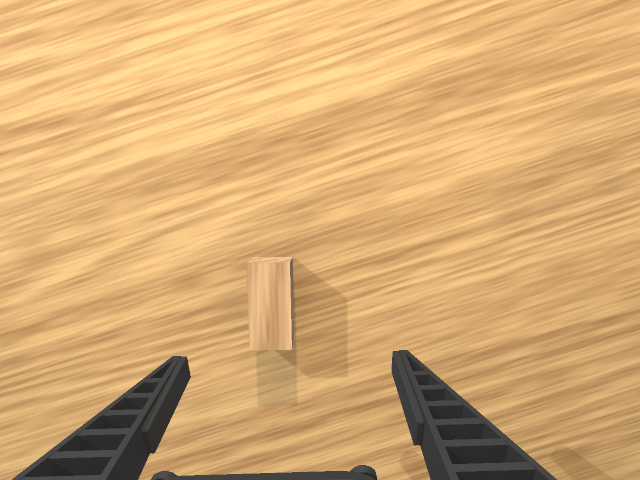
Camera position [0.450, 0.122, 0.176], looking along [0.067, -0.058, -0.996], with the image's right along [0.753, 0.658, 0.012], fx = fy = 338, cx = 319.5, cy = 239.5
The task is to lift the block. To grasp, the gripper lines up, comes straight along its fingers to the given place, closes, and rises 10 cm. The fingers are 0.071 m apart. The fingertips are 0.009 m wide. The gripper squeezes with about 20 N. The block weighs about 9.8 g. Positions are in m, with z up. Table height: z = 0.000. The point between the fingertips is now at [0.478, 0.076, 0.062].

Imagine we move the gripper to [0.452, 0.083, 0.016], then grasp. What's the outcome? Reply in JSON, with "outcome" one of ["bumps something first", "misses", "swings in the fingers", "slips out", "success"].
{"outcome": "success"}

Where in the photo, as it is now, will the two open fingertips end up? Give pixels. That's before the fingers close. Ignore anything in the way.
[191, 277] and [339, 273]

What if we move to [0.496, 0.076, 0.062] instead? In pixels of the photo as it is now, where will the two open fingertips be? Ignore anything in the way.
[227, 397] and [427, 391]

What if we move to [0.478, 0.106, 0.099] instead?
[211, 345] and [510, 337]

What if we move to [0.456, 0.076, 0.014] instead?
[190, 292] and [335, 288]

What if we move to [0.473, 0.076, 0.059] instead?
[179, 352] and [378, 347]
